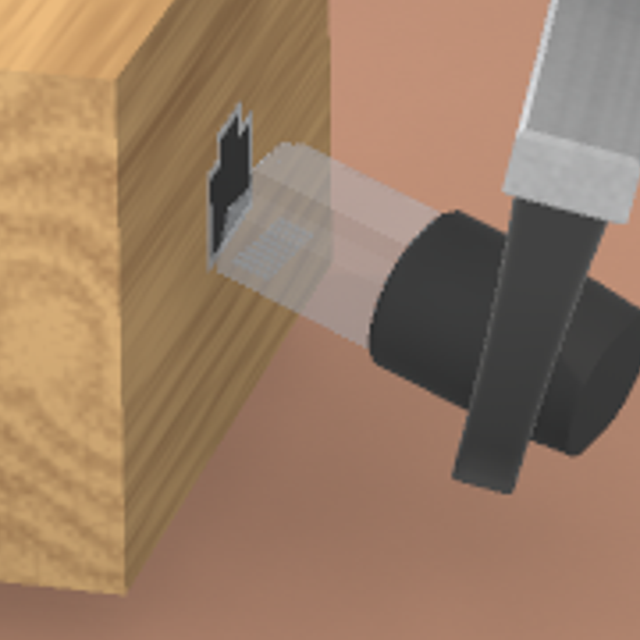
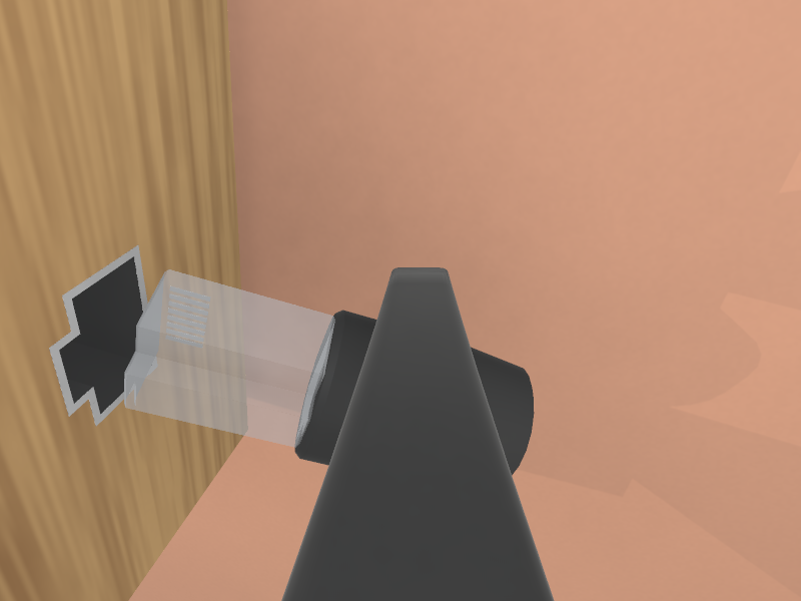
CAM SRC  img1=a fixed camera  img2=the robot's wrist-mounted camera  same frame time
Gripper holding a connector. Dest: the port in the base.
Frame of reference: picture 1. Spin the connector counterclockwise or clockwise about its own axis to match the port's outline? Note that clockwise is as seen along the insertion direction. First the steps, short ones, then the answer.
Across its tip, its midline runs from (248, 247) to (265, 164)
Matched to the port, that would run from (244, 250) to (269, 160)
So it's rolled about 10° counterclockwise
Answer: clockwise
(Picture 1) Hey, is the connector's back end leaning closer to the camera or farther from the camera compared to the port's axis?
closer
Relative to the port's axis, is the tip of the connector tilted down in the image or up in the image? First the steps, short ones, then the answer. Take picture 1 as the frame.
Tip at (256, 205)
30 mm back along its center line: (569, 364)
If it were straight, that would be at (612, 240)
The difference has a component of 127.5 px down in the image
At about 12.4 px/mm, that's 127.5 / 12.4 = 10.3 mm
Its back end leans asin(10.3 / 30) = 20° that way, so its tip points up in the image
Answer: up
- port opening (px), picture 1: (230, 190)
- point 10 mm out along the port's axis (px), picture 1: (347, 201)
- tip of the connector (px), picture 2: (148, 339)
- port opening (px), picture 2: (116, 336)
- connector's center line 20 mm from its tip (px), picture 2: (366, 395)
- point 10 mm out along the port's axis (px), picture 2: (221, 366)
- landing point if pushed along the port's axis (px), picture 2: (125, 332)
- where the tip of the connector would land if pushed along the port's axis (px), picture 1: (229, 203)
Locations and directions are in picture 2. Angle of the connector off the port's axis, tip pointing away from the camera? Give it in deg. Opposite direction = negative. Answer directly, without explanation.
-21
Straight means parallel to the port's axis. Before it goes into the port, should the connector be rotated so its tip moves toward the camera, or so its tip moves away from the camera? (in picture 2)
It should be rotated so its tip moves away from the camera.
